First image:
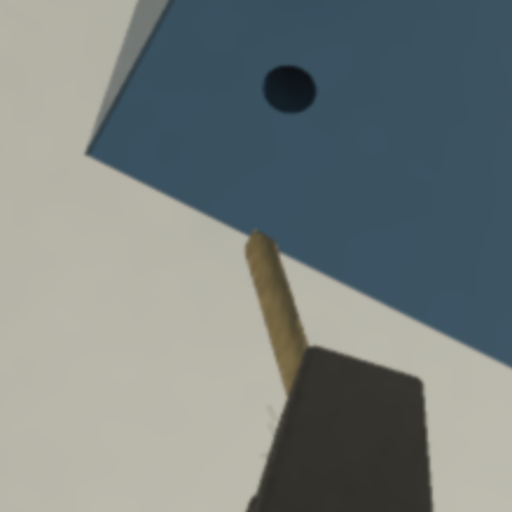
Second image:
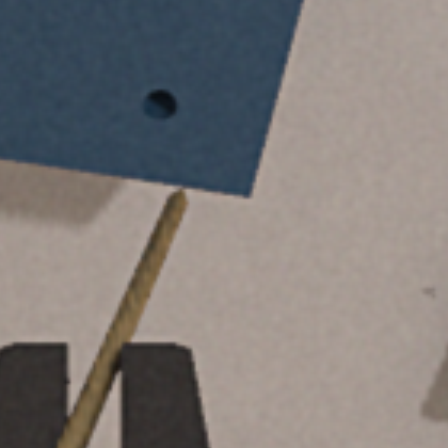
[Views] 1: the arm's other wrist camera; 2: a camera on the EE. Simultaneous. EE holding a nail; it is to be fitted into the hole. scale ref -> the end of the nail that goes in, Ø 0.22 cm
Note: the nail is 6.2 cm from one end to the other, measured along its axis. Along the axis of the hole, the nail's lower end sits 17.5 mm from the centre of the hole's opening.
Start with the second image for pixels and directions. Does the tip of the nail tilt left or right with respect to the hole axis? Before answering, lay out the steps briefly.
Tip at (182, 190)
30 mm back along its center line: (125, 321)
If it were straight, that would be at (191, 374)
The difference has a component of 63.3 px left
At about 11.56 px/mm, that's 63.3 / 11.56 = 5.5 mm
Its rear end leans asin(5.5 / 30) = 11° that way, so its tip points right
=> Right
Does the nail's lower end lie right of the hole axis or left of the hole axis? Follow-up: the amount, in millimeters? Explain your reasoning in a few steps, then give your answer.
Tip at (182, 190), hole at (160, 105)
Gap along the axis ≈ 17.5 mm
Pushed straight in, it lands at (178, 105)
Its miss has a component of 18.2 px right
Scale that way ≈ 9.01 px/mm
Offset = 18.2 / 9.01 = 2.0 mm
=> Right, 2.0 mm
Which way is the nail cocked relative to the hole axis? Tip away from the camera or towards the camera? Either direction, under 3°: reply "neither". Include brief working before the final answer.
Tip at (182, 190)
30 mm back along its center line: (125, 321)
If it were straight, that would be at (191, 374)
The difference has a component of 49.2 px towards the camera
At about 9.1 px/mm, that's 49.2 / 9.1 = 5.4 mm
Its rear end leans asin(5.4 / 30) = 10° that way, so its tip points away from the camera
=> Away
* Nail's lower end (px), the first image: (254, 231)
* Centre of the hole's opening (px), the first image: (289, 89)
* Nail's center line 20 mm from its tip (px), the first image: (293, 355)
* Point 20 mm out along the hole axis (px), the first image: (260, 225)
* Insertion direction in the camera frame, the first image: [-0.02, -0.57, 0.82]
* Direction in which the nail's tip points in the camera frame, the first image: [-0.24, -0.46, 0.86]
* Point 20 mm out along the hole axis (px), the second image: (163, 202)
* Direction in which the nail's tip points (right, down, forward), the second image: [0.19, -0.50, 0.85]
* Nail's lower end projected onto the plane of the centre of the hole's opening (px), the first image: (280, 112)
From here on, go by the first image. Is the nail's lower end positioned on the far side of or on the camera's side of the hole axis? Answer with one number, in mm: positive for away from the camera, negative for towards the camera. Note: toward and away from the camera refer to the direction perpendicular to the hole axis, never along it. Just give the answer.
2.0
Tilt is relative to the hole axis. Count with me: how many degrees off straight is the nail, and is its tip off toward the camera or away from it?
10 degrees, away from the camera.
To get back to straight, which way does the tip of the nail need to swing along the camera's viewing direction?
Toward the camera
